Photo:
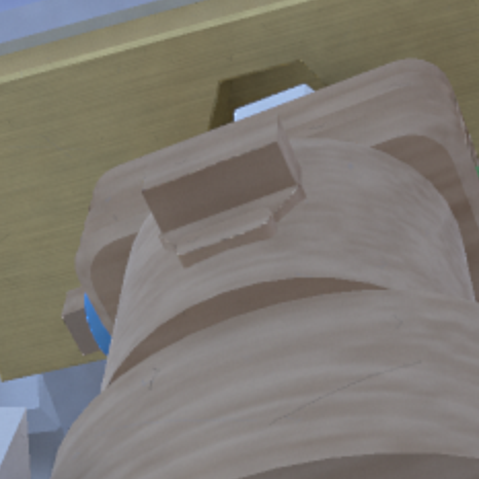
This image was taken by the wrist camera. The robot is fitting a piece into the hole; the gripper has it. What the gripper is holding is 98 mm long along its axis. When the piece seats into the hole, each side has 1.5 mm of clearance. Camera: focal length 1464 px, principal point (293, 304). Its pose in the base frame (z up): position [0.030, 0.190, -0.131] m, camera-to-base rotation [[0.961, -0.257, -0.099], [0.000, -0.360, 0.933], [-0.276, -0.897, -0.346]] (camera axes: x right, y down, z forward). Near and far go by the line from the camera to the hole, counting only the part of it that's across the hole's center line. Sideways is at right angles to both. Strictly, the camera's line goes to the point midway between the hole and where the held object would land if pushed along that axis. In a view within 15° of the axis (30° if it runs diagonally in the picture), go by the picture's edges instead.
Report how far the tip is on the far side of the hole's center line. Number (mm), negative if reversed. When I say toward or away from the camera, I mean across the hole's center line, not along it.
-2.0

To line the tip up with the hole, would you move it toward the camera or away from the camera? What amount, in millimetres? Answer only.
away, 2.0 mm

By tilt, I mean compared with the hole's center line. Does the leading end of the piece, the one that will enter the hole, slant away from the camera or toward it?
toward

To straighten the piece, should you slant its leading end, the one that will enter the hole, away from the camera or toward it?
away

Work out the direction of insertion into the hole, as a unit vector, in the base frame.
[0.12, 0.99, 0.00]

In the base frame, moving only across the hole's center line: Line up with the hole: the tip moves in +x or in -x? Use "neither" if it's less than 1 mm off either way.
-x

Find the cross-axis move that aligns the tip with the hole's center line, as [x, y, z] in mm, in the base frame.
[-3.1, 0.4, -0.2]

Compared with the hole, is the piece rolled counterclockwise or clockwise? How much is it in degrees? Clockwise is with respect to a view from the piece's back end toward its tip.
counterclockwise, 5°

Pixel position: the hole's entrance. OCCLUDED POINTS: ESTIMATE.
(280, 139)

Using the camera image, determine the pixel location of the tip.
(293, 149)

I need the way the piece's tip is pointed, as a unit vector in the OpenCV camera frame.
[0.00, -0.50, 0.87]

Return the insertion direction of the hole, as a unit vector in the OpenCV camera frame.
[0.11, -0.39, 0.91]

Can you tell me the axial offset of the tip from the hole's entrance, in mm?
7.9 mm

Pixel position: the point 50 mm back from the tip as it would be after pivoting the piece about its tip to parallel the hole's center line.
(243, 279)

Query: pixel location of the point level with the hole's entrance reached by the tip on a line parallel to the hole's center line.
(299, 133)
